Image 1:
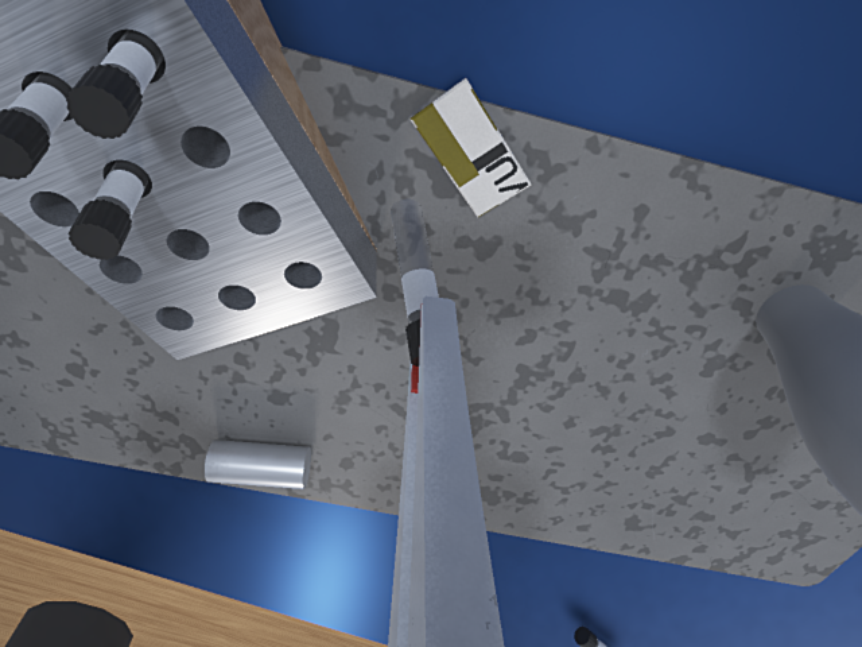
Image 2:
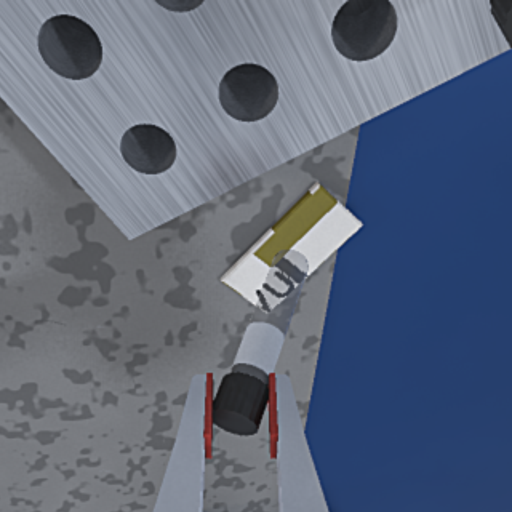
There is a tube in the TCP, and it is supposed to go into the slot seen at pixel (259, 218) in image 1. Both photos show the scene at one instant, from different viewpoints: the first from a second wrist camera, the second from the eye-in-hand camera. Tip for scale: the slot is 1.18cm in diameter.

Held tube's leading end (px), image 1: (405, 207)
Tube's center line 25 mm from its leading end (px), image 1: (419, 286)
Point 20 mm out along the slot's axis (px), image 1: (248, 266)
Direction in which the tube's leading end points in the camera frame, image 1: [-0.17, -0.91, 0.38]
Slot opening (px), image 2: (248, 93)
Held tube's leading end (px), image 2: (292, 260)
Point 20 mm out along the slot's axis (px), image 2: (249, 150)
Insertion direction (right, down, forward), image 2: [0.00, -0.77, 0.63]
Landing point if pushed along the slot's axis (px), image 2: (291, 254)
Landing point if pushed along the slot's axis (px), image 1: (405, 202)
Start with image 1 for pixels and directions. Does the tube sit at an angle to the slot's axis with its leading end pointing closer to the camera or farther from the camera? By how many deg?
Closer, 18°
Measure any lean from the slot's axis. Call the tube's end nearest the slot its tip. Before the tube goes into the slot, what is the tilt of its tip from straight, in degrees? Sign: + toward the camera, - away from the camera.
+18°
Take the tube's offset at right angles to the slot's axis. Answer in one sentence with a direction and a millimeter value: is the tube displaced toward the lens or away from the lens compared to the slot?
It is displaced 12 mm toward the lens.
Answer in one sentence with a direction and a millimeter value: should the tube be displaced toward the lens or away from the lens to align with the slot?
It should be displaced 12 mm away from the lens.
